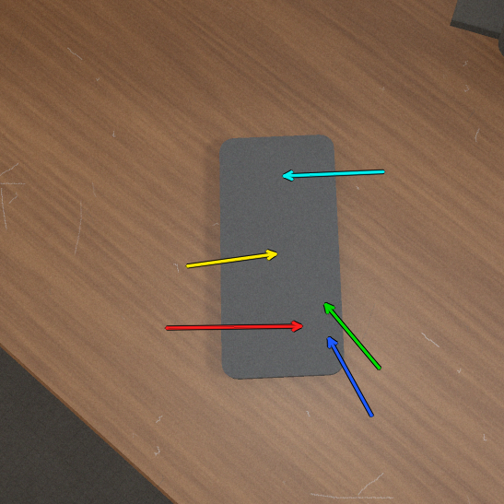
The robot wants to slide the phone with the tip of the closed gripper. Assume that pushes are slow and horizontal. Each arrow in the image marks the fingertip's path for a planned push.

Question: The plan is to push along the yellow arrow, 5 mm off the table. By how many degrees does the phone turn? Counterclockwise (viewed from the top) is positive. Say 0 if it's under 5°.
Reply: 0
